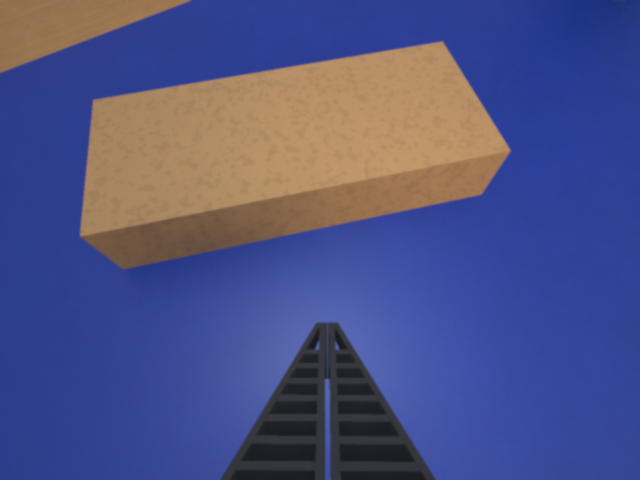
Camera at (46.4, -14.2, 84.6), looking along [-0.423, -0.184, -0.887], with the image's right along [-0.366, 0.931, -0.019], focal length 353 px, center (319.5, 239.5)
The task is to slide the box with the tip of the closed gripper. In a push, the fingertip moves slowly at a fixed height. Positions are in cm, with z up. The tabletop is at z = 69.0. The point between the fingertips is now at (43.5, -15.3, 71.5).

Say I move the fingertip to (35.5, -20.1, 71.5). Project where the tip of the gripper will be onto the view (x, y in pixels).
(294, 140)

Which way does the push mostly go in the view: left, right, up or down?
up

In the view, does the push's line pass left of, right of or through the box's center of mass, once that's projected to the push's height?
Through it

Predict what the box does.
It slides along with almost no turn.

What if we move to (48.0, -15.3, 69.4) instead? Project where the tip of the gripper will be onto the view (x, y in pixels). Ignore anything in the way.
(283, 456)

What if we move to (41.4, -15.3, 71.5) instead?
(345, 278)
